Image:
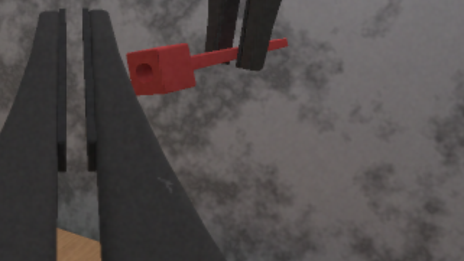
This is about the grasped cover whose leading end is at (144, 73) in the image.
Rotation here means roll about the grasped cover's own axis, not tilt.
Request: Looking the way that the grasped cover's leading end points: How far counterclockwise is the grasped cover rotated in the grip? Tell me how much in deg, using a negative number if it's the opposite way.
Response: -15
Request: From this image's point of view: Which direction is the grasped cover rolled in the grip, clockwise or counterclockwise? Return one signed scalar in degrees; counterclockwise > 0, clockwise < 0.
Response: +15
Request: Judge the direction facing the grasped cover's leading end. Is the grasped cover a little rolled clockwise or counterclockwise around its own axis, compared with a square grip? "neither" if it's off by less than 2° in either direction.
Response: Counterclockwise
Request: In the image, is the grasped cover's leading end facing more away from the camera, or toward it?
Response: Toward
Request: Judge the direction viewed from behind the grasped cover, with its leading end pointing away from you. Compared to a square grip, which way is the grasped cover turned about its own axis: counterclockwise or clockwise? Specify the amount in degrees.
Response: Clockwise, 15°
